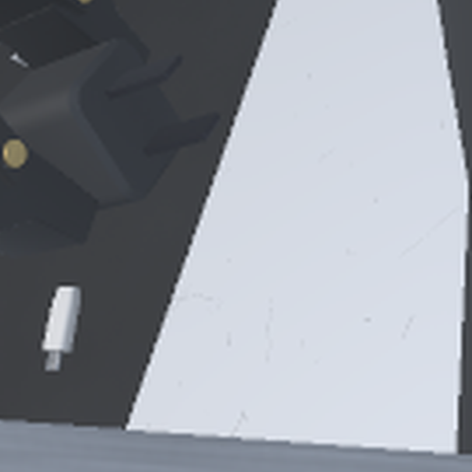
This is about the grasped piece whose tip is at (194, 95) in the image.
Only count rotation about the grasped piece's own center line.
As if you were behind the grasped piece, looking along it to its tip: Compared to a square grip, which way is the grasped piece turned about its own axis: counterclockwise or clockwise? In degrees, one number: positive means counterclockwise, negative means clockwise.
19.5
